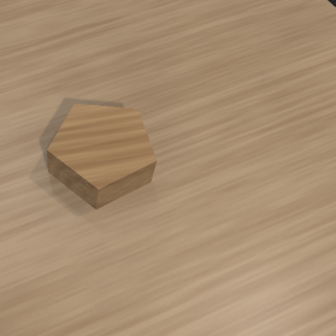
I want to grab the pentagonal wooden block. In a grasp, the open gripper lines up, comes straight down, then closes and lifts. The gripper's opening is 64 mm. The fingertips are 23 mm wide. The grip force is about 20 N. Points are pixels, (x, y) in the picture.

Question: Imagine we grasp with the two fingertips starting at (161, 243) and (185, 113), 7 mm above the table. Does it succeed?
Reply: No.
